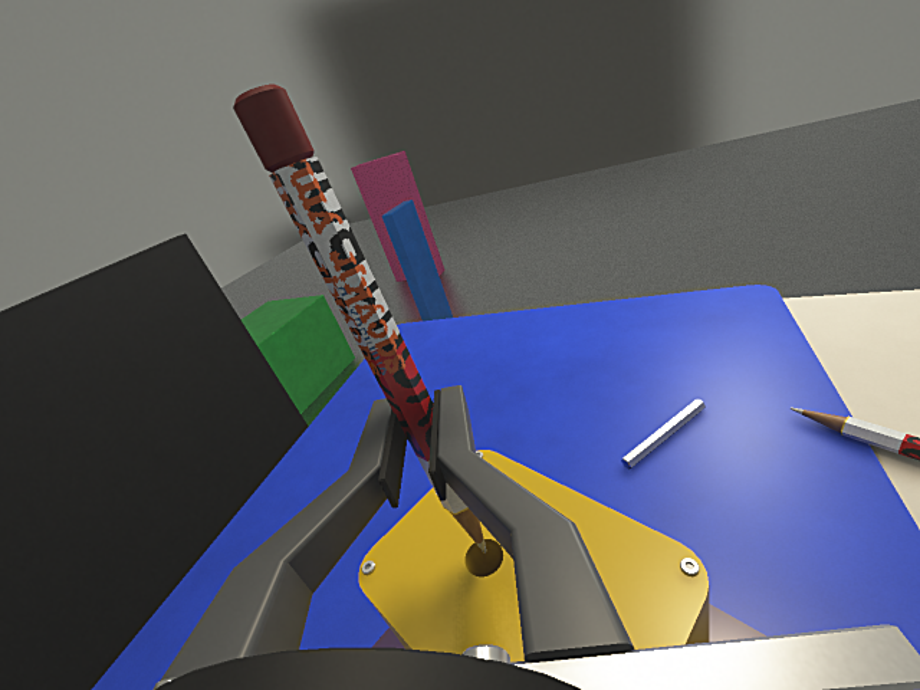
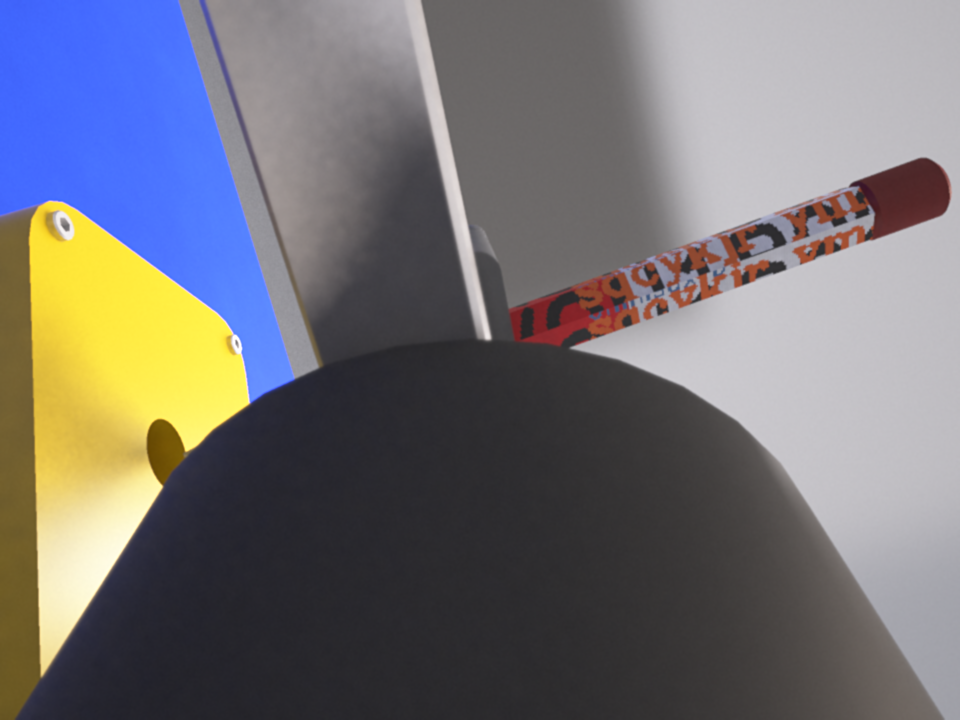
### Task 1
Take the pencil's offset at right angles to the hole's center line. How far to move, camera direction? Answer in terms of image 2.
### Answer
1 mm toward the camera.
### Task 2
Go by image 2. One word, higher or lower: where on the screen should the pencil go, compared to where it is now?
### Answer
higher
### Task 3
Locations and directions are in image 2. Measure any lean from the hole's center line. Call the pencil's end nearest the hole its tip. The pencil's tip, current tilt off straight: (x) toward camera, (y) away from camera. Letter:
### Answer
x
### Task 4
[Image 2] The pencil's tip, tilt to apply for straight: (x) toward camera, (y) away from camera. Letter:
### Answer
y
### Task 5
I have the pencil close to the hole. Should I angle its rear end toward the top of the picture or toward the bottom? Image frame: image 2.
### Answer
Bottom
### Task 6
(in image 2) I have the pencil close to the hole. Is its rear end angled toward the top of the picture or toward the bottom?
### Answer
Top
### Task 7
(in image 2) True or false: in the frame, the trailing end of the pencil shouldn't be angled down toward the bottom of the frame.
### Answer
False
